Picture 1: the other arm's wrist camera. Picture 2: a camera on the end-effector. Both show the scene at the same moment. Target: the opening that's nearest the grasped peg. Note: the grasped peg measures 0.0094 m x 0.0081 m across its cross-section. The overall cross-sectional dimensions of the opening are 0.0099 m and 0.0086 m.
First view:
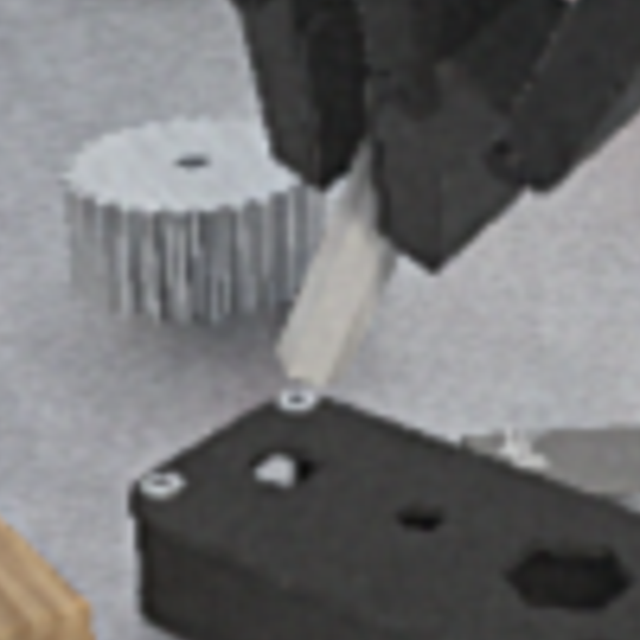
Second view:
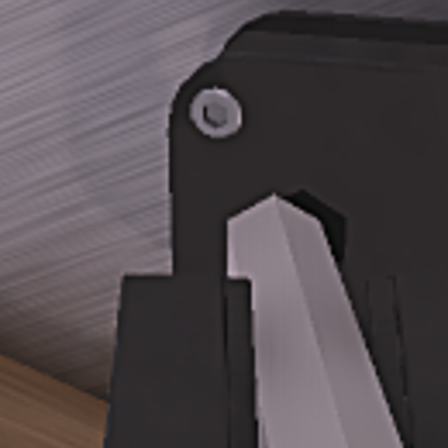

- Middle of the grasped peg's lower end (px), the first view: [309, 368]
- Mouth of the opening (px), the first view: [287, 464]
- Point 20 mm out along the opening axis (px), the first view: [282, 324]
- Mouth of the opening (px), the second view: [302, 236]
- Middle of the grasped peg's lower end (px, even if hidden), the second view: [272, 244]
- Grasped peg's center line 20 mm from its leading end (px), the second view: [290, 312]
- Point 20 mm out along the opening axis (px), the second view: [242, 324]
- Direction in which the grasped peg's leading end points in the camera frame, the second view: [0.00, -0.25, 0.97]
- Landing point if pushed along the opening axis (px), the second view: [307, 195]
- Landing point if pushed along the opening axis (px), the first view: [311, 451]

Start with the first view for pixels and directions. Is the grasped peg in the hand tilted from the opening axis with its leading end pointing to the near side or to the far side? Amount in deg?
7° to the far side

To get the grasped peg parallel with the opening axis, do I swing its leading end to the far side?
No

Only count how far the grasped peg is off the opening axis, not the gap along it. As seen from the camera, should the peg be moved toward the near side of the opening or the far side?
near

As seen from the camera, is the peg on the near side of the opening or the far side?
far

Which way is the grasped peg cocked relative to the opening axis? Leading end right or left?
Left

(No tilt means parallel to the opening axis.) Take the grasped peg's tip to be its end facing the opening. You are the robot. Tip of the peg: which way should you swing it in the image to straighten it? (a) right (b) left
a

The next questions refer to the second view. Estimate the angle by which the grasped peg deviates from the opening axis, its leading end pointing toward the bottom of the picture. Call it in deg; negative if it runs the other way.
8

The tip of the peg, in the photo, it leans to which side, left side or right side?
left

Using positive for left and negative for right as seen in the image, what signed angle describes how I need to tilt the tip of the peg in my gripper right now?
-20°
